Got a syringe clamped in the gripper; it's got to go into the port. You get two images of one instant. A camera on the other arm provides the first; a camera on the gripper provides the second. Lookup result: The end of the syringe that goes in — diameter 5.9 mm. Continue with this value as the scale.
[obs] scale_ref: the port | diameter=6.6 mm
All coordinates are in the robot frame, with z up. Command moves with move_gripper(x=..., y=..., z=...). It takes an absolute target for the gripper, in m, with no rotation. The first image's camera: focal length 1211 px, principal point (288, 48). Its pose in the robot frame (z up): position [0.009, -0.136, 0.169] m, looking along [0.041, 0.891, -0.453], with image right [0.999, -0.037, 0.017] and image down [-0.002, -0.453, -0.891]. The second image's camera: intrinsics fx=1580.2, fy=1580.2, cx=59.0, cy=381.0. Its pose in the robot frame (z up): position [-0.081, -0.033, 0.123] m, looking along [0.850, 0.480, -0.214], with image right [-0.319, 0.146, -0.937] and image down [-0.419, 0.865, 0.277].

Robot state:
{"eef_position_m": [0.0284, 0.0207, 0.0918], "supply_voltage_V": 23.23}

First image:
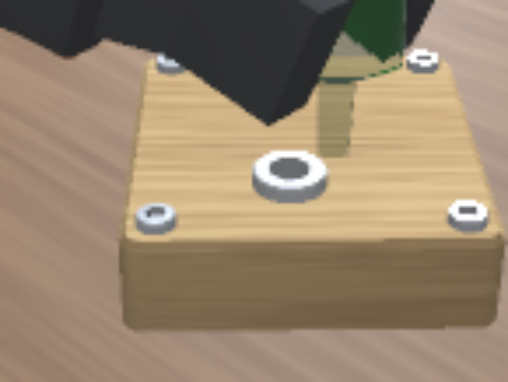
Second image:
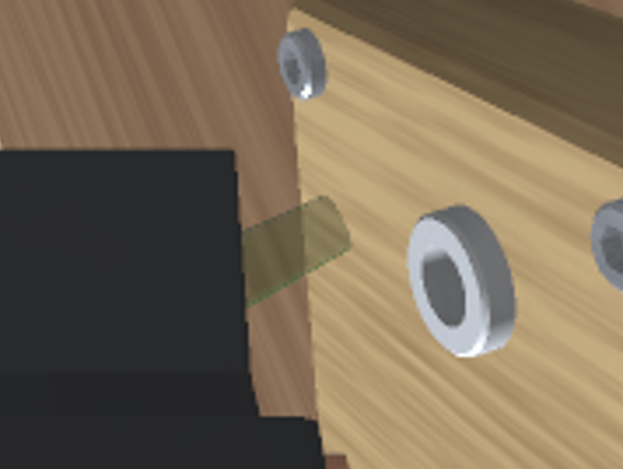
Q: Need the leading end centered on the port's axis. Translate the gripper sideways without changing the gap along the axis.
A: move_gripper(x=0.0222, y=0.0255, z=0.0918)
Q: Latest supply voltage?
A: 23.23 V
